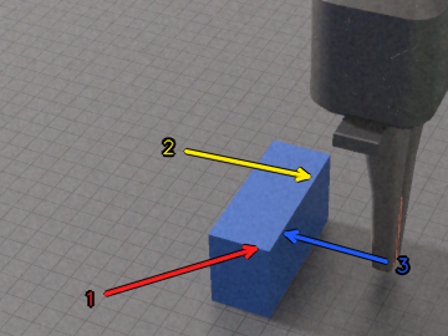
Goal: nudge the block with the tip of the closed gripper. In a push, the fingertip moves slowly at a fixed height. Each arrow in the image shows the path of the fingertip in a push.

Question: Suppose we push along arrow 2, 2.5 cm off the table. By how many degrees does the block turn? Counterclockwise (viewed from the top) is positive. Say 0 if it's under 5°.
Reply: -29
